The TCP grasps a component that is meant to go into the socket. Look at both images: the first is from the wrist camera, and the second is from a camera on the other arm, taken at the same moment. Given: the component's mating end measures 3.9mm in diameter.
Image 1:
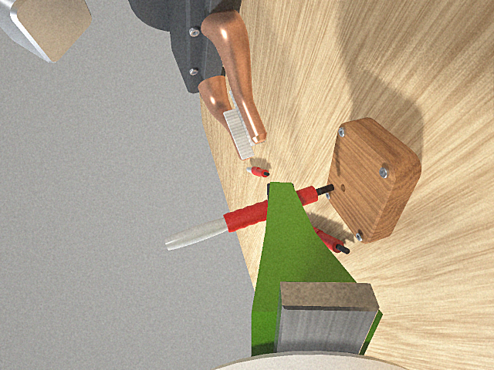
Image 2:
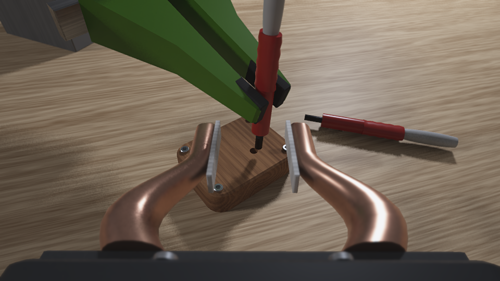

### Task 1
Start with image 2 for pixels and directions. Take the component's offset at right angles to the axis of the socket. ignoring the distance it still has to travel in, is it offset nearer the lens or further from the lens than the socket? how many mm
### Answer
nearer the lens, 1.7 mm
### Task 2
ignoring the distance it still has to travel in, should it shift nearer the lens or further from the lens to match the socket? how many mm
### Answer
further from the lens, 1.7 mm
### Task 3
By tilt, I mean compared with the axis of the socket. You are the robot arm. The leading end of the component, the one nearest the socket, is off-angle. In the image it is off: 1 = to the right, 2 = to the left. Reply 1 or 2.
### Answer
2
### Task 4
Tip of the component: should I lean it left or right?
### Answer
Right.
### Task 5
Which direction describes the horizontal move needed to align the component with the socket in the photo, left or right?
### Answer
Left
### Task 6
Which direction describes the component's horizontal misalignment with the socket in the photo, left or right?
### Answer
Right
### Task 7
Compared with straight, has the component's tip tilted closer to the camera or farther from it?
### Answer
Closer to the camera.
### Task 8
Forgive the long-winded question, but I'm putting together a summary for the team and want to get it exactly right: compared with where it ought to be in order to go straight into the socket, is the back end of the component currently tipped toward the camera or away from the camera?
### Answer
Away
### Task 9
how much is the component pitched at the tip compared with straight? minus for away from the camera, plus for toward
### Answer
+3.4°
